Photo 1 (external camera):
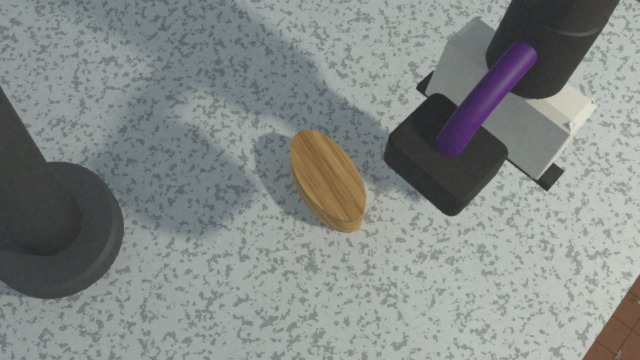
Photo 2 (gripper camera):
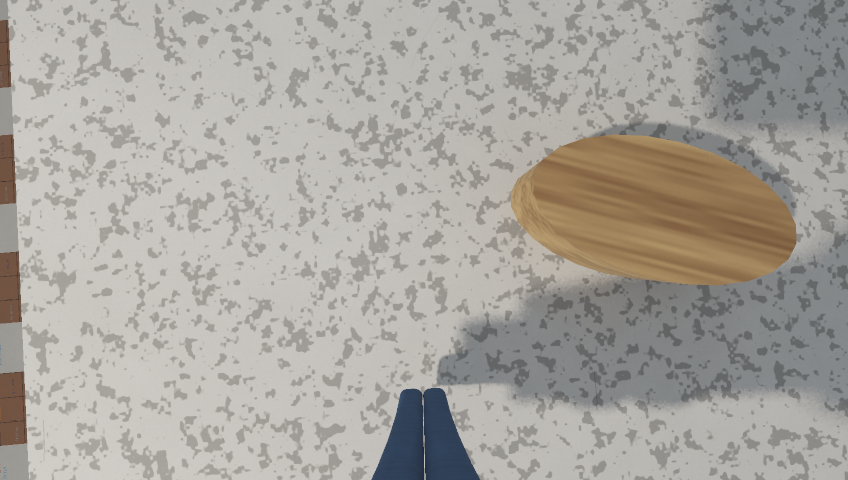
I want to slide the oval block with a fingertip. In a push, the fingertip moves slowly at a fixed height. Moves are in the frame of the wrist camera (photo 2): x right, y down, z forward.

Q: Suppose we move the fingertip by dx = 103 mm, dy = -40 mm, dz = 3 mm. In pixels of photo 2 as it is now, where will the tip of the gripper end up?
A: [772, 260]

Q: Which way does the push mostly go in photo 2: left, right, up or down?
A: right

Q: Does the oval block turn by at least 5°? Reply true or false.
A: true
